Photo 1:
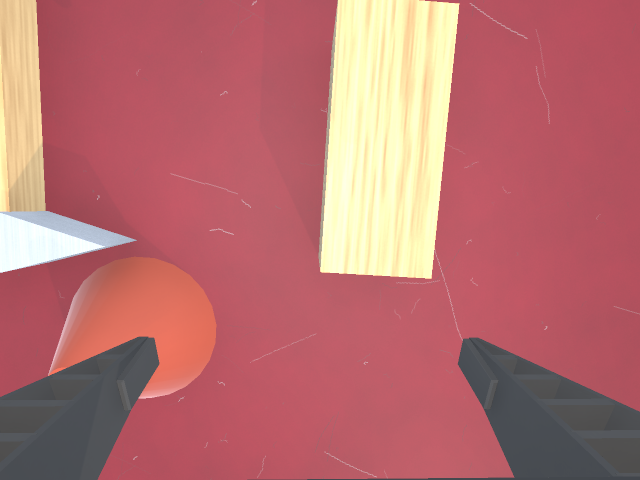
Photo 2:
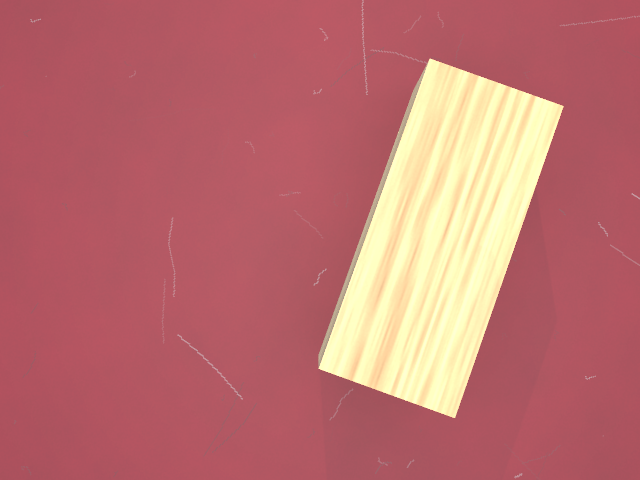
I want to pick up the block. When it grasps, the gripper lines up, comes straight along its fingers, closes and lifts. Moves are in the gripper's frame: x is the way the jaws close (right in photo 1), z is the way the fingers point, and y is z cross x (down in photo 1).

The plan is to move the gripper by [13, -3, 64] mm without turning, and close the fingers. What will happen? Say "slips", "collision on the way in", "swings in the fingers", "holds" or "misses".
holds

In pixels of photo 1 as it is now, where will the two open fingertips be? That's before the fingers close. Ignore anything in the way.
[244, 254] and [432, 256]

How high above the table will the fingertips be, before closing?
26 mm

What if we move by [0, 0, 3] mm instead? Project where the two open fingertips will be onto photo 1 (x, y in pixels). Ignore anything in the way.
[161, 344] and [455, 344]

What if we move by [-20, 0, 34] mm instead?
[144, 291] and [373, 293]

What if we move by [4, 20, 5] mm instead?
[185, 389] and [454, 388]

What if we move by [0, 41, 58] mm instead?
[221, 338] and [398, 338]

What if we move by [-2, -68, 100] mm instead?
[221, 110] and [397, 114]

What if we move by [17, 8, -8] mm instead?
[209, 393] and [523, 393]

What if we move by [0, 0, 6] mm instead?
[167, 336] and [452, 337]

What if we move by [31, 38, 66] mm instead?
[283, 324] and [452, 324]
